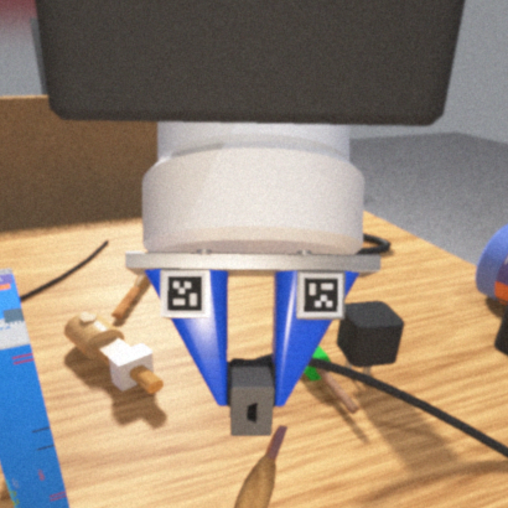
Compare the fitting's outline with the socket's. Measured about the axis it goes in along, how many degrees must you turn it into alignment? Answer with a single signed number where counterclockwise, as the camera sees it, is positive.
+27 degrees
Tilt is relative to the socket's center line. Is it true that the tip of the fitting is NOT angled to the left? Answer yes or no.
yes
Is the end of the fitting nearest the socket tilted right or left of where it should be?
right
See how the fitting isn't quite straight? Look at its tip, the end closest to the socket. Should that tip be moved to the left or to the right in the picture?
Left
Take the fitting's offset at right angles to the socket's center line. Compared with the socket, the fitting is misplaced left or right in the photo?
Right
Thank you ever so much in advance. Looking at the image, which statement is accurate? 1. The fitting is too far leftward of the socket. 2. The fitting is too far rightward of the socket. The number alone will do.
2
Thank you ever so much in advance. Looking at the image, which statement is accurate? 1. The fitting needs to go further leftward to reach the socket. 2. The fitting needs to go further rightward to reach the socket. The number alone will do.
1
